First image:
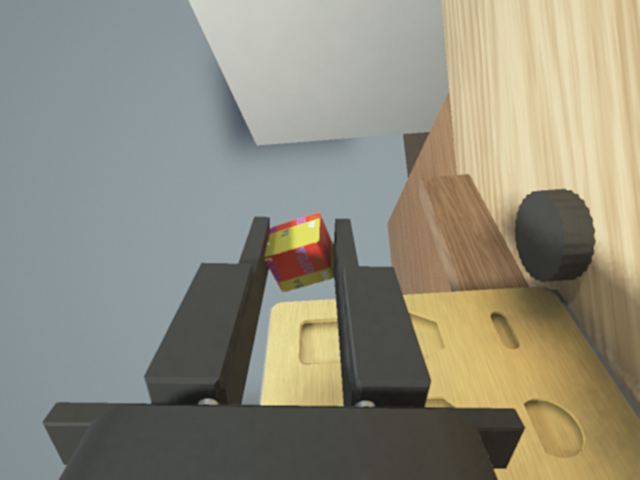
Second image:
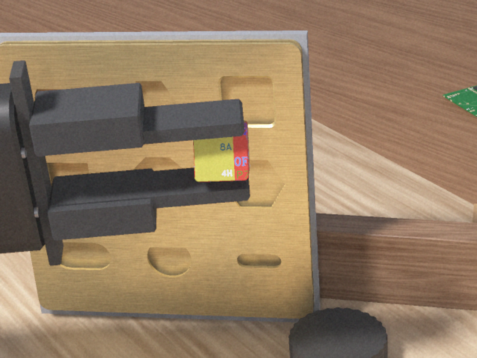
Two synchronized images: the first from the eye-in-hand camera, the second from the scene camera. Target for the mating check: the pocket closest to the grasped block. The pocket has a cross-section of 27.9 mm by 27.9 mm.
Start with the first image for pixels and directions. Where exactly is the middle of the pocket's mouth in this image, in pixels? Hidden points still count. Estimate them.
(325, 339)
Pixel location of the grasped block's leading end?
(309, 268)
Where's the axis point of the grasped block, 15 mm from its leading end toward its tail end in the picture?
(296, 242)
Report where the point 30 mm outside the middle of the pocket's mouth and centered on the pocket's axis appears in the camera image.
(321, 305)
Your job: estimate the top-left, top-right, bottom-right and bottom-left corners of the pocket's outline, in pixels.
(301, 321), (348, 318), (352, 360), (300, 363)
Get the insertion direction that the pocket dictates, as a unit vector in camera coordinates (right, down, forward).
[0.08, 0.77, 0.64]
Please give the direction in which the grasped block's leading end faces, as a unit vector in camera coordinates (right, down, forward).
[0.35, 0.80, 0.49]
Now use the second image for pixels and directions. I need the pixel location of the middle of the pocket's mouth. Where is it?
(247, 101)
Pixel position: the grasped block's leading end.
(222, 146)
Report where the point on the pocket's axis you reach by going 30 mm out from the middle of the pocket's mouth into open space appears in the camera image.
(238, 126)
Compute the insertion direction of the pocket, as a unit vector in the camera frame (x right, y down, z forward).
[0.16, -0.48, 0.86]
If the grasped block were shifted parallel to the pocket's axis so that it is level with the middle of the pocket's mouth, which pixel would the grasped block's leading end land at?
(241, 95)
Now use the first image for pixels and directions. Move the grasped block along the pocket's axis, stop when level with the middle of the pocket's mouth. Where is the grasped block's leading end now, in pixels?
(319, 344)
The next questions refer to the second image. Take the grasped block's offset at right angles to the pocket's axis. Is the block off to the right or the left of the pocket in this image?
The left
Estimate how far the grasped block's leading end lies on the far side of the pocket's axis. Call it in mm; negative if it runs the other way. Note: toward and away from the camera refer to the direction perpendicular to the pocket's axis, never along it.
-2.2
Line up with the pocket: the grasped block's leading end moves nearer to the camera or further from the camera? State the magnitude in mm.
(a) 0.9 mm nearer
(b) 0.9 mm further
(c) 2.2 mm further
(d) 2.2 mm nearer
c
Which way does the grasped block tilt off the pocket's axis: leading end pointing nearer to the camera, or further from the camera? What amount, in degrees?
18° further
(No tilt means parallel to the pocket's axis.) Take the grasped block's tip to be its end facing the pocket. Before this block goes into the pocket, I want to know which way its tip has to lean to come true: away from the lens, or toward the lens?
Toward the lens
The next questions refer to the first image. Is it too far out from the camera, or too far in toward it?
Too far in toward the camera, 2.4 mm.
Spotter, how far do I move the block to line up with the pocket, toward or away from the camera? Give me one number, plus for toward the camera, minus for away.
-2.4 mm
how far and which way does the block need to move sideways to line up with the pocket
3.7 mm right
